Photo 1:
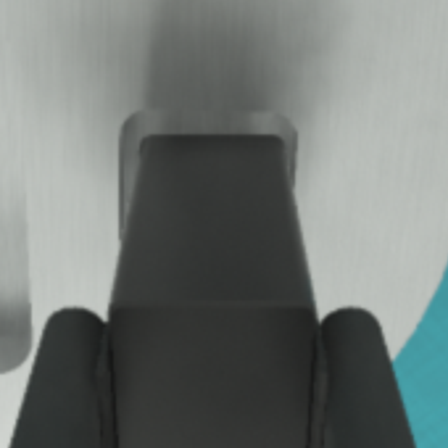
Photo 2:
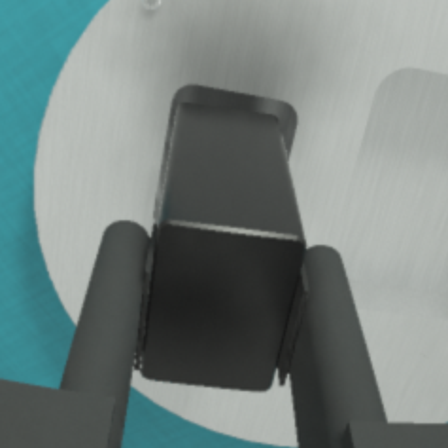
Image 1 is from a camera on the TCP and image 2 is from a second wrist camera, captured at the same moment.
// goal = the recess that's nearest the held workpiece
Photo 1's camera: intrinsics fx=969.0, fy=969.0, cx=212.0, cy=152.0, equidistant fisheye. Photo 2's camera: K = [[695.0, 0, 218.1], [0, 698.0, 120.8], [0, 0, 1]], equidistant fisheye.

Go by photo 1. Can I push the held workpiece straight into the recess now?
Not yet. Turn the held workpiece 2 degrees clockwise, as seen from its tail end. Then slide it straight in.
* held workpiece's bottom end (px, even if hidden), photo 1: (212, 226)
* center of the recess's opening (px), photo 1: (205, 219)
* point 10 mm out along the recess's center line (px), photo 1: (207, 242)
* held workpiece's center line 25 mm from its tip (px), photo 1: (212, 289)
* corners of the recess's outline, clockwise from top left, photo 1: (119, 108), (299, 112), (284, 319), (119, 316)
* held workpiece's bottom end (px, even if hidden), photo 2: (218, 173)
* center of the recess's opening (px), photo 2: (223, 169)
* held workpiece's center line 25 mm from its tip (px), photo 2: (218, 219)
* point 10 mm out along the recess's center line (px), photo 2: (222, 186)
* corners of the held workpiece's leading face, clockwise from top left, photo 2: (179, 102), (277, 116), (254, 238), (163, 226)
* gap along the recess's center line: 3.1 mm
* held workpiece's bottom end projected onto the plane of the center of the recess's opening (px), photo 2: (218, 169)
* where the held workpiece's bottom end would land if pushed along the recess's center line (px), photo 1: (212, 219)
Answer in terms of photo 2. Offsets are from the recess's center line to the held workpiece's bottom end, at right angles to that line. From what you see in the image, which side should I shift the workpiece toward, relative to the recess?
The right
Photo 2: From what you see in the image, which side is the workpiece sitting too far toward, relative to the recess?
The left
